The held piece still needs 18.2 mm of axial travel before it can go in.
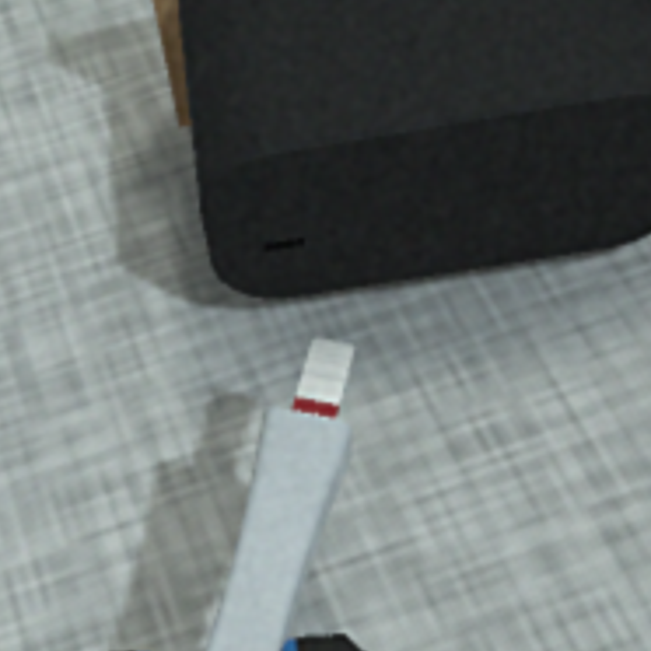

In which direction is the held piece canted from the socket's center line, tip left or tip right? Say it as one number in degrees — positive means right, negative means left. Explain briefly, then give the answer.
Tip at (334, 343)
30 mm back along its center line: (247, 645)
If it were straight, that would be at (386, 650)
The difference has a component of 137.0 px left
At about 13.01 px/mm, that's 137.0 / 13.01 = 10.5 mm
Its back end leans asin(10.5 / 30) = 20° that way, so its tip points right
Answer: 20

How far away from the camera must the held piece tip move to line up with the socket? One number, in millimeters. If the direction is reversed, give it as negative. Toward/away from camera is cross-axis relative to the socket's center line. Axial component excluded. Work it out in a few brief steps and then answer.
Tip at (334, 343), socket at (284, 244)
Gap along the axis ≈ 18.2 mm
Pushed straight in, it lands at (309, 193)
Its miss has a component of 46.6 px towards the camera
Scale that way ≈ 6.98 px/mm
Offset = 46.6 / 6.98 = 6.7 mm
Answer: 6.7

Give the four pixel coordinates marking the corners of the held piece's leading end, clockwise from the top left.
(316, 337), (352, 344), (352, 349), (316, 342)

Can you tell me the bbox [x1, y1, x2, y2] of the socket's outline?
[263, 237, 305, 252]

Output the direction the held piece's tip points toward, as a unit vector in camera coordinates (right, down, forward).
[0.30, -0.81, 0.51]

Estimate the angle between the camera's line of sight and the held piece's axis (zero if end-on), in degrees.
55

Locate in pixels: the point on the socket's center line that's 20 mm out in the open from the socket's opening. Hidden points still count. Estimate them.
(309, 408)
